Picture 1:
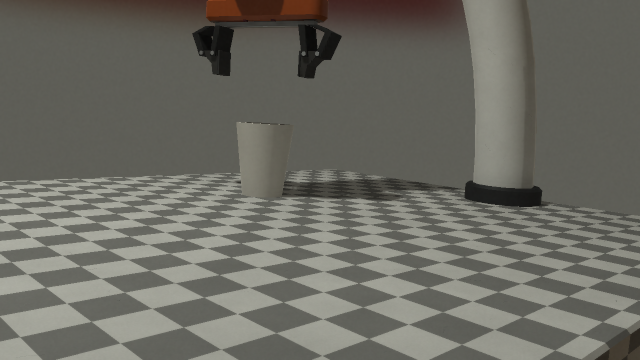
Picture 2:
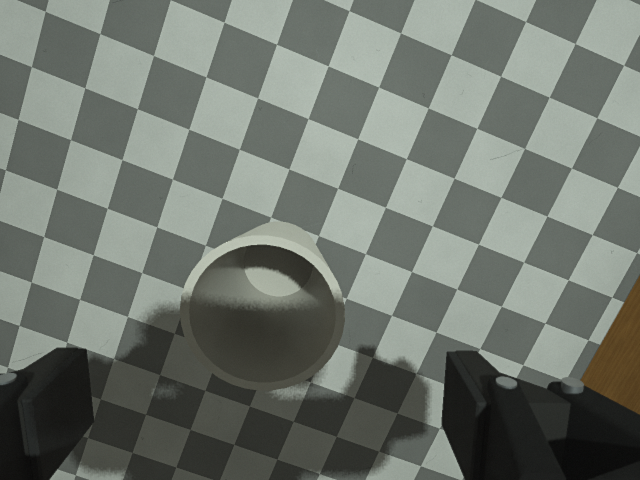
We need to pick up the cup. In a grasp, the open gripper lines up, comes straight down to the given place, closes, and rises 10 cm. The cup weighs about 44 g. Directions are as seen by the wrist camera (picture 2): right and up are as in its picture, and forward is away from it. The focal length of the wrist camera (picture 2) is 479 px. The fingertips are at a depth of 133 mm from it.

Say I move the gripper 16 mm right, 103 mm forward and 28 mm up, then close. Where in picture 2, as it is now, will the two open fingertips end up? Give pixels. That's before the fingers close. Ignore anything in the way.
(223, 266) and (422, 267)

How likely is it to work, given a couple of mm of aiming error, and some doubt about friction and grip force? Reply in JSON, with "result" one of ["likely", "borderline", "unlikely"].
{"result": "unlikely"}

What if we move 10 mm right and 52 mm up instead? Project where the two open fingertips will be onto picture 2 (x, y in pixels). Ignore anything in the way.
(125, 198) and (477, 202)

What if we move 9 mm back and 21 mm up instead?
(74, 313) and (452, 316)

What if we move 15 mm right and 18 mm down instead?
(144, 451) and (495, 453)

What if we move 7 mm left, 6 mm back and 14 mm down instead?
(53, 444) and (421, 446)
